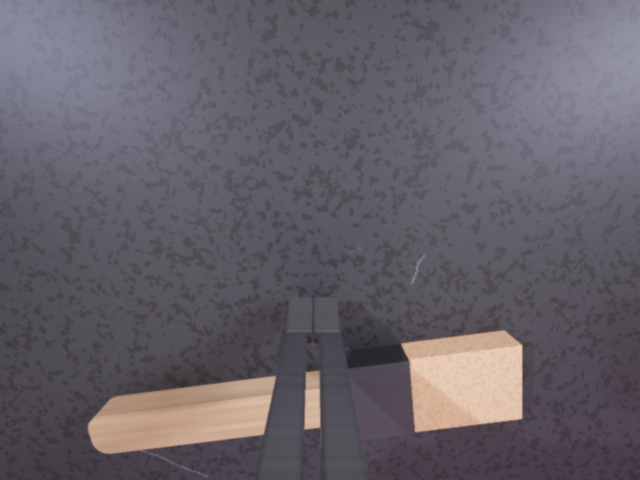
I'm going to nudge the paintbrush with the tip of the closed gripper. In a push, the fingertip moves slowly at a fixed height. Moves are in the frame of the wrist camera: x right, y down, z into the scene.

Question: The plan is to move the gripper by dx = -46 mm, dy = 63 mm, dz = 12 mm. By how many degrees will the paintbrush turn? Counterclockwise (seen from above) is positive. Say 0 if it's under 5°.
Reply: 16

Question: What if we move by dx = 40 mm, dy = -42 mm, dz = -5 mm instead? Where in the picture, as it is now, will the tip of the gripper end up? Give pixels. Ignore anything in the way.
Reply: [419, 195]

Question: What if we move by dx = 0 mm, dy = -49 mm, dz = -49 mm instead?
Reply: [308, 137]
